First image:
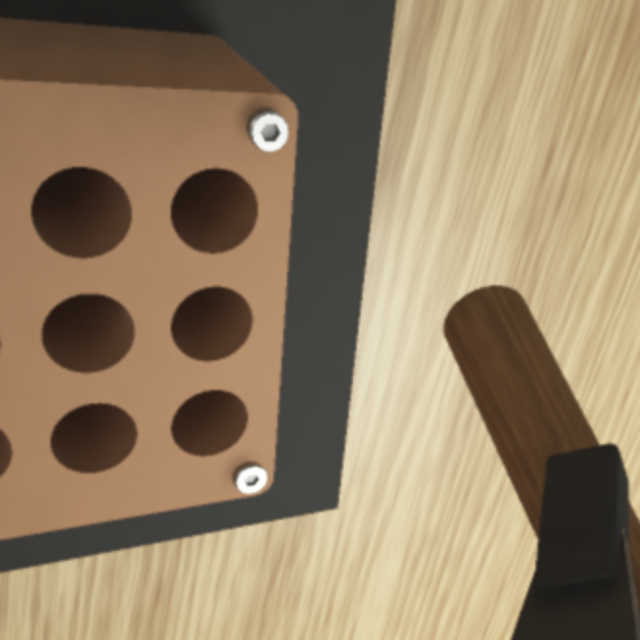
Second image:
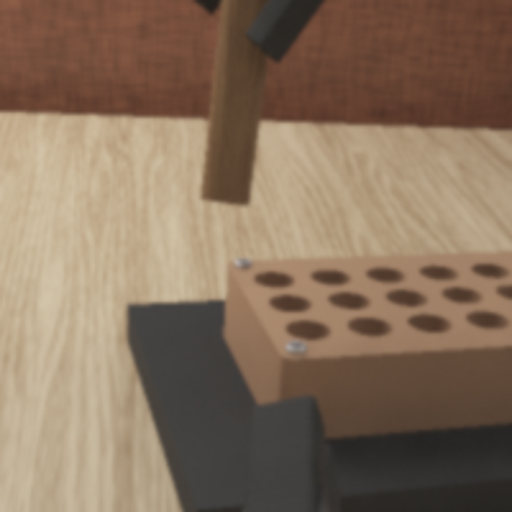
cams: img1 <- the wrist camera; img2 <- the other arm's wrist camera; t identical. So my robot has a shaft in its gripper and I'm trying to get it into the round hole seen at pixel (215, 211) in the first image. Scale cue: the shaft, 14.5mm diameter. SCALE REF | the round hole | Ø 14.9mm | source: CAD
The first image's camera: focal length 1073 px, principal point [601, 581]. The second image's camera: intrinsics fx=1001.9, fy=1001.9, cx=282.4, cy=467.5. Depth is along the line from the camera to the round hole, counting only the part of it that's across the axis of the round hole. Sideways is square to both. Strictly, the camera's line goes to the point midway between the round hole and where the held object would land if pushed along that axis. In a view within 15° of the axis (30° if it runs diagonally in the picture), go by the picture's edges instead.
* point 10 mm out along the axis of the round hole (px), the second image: [310, 300]
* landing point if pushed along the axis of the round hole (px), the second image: [220, 334]
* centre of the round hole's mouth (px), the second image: [308, 329]
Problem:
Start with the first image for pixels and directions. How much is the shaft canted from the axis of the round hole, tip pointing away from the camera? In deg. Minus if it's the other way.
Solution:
-3
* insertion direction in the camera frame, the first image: [-0.58, -0.61, 0.54]
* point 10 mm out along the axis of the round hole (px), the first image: [238, 237]
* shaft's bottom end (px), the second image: [224, 202]
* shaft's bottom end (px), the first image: [485, 320]
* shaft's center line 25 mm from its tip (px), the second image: [235, 111]
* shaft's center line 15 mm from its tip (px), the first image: [517, 385]
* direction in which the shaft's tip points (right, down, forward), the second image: [-0.14, 0.95, 0.29]
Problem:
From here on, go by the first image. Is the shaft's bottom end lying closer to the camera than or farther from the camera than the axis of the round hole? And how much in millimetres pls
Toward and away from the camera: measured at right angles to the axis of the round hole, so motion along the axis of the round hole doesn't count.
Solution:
21.2 mm farther
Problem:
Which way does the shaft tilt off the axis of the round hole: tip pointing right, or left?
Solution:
right
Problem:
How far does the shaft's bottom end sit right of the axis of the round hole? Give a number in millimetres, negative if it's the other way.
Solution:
19.1
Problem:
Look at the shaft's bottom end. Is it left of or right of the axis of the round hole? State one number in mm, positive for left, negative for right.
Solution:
-19.1
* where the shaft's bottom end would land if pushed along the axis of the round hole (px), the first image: [368, 212]
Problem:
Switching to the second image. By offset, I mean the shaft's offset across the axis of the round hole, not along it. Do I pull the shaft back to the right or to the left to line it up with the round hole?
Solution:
right
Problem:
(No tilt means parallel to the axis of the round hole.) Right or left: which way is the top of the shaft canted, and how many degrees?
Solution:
Right, 4 degrees
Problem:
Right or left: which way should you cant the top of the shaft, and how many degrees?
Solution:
Left, 4 degrees
